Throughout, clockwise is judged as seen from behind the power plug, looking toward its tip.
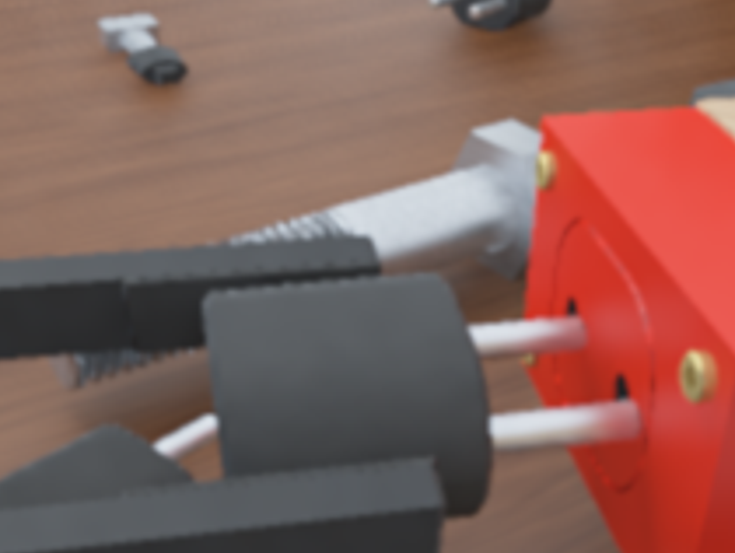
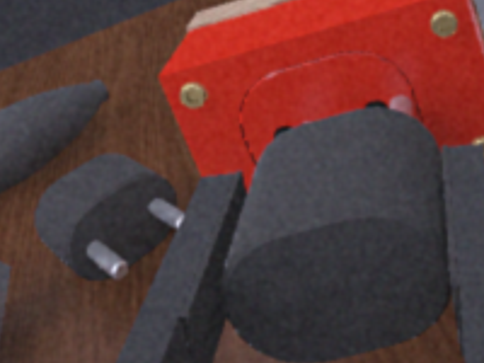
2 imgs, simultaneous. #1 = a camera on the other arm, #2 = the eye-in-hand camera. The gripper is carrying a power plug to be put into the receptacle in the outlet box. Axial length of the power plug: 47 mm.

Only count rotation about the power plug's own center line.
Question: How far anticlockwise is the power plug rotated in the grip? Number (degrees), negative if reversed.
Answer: 8
